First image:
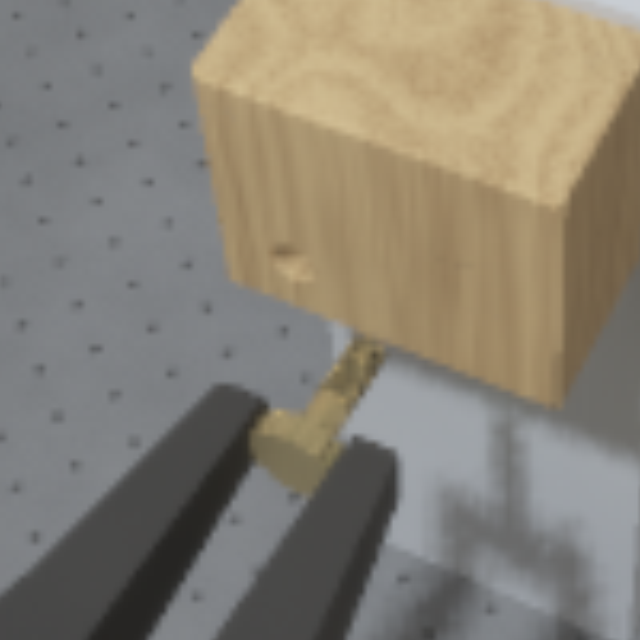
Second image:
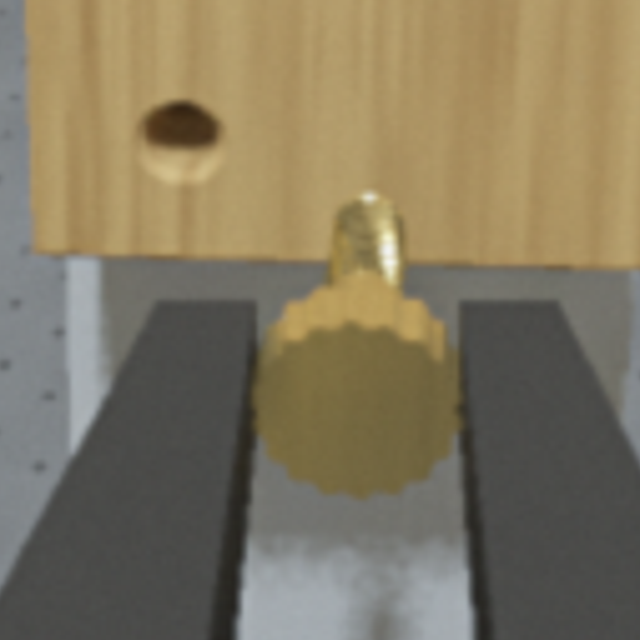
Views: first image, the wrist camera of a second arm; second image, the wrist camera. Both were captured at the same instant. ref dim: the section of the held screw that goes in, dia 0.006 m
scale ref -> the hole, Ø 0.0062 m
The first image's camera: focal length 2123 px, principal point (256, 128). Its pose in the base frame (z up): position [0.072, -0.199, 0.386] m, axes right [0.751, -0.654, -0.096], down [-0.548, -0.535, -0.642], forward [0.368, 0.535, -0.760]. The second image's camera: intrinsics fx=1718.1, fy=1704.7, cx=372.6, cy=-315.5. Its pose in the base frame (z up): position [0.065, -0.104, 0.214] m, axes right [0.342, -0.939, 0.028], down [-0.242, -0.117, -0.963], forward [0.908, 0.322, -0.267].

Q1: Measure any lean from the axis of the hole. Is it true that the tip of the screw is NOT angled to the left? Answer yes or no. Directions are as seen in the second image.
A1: yes
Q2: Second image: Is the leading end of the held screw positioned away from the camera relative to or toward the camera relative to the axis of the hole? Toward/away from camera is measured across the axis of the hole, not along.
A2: Away
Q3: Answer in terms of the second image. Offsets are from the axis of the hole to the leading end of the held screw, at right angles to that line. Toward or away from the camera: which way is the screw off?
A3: Away from the camera
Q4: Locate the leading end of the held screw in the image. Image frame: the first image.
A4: (370, 347)
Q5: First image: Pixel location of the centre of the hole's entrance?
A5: (292, 263)
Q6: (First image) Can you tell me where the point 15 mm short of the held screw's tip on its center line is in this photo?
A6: (317, 428)
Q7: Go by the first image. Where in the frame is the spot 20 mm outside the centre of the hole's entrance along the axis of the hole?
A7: (224, 368)
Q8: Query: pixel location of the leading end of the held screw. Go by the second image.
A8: (368, 225)
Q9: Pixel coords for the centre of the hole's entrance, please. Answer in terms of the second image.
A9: (181, 142)
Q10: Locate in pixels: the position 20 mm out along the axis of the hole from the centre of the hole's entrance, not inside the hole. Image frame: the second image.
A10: (150, 288)
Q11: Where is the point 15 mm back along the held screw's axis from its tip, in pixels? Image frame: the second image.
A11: (360, 347)
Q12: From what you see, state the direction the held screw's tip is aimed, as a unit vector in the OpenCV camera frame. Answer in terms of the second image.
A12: [0.04, -0.28, 0.96]
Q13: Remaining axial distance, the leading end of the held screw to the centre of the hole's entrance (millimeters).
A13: 6.3 mm
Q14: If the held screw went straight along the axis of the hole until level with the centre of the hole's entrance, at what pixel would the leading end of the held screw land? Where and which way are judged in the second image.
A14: (369, 182)
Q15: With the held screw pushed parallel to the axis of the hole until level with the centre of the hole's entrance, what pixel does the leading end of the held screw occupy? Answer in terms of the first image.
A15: (390, 314)
